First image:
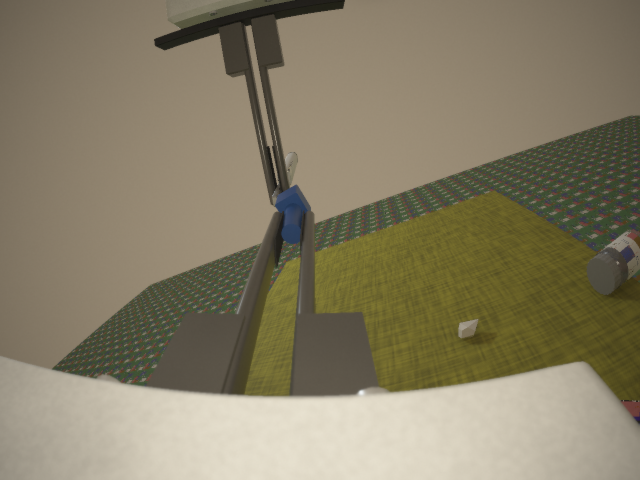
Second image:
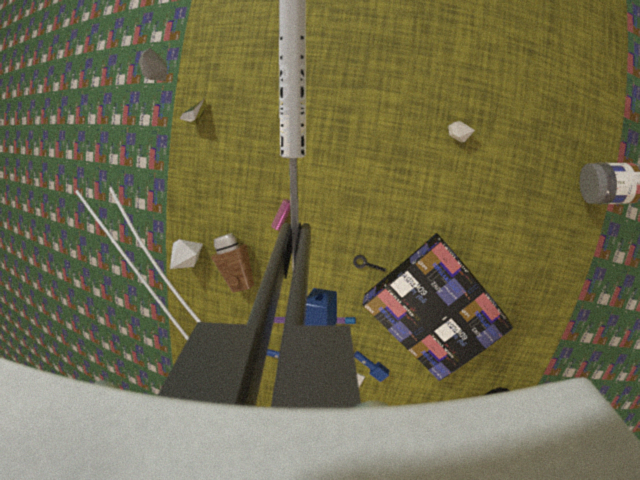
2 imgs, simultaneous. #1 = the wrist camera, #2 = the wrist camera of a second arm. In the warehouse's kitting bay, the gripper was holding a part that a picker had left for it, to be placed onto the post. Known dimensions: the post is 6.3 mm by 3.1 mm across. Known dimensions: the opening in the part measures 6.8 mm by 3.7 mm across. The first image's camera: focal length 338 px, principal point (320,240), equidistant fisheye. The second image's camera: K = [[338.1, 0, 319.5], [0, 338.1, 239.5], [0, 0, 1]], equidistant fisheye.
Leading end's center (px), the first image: (294,201)
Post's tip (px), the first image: (275,202)
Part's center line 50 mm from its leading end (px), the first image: (292,233)
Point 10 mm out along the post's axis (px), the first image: (273,206)
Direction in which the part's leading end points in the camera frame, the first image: [-0.05, -0.37, 0.93]
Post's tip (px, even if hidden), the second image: (296,289)
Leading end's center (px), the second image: (320,297)
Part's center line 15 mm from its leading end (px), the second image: (320,321)
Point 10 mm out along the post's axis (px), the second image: (297,306)
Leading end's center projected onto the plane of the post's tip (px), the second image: (320,288)
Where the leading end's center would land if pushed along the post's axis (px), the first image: (294,199)
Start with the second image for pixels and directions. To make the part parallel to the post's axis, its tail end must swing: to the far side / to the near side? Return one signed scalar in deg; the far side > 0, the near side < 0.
0
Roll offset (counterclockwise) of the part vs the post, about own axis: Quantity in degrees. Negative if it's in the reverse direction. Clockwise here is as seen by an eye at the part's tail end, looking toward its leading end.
+20
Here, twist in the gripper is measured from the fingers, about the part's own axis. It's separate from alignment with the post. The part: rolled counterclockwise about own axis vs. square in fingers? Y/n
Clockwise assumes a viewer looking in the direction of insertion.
Yes
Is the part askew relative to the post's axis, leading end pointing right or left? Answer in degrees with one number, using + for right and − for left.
-2
